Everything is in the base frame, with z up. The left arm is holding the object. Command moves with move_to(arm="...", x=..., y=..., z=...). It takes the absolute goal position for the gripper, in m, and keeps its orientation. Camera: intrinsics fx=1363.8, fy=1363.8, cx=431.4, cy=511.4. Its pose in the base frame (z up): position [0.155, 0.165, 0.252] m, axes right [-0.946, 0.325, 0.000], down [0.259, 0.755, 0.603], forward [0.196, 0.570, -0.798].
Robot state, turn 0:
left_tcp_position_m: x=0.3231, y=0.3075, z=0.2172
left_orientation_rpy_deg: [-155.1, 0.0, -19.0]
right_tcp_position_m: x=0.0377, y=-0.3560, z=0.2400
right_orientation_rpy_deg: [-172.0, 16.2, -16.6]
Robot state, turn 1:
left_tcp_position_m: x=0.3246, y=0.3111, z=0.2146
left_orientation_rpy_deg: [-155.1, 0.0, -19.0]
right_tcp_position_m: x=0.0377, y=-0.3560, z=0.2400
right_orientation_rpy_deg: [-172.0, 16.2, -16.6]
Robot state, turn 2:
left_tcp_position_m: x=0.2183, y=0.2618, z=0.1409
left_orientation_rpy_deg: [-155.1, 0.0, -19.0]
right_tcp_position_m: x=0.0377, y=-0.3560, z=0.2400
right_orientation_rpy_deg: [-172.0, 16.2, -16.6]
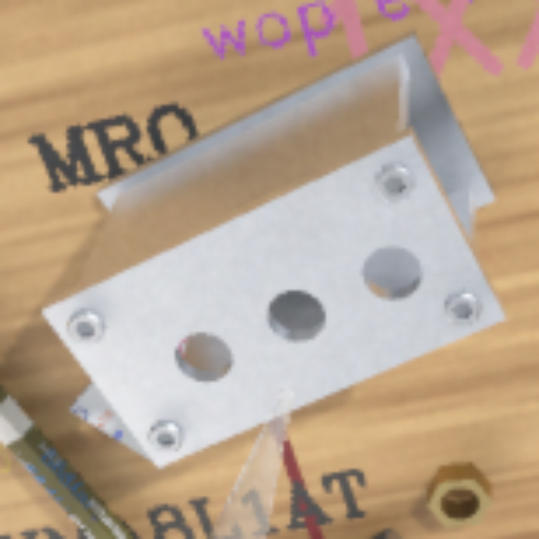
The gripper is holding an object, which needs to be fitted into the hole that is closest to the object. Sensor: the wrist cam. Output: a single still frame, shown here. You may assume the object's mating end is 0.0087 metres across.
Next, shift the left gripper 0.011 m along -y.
move_to(arm="left", x=0.2183, y=0.2508, z=0.1409)
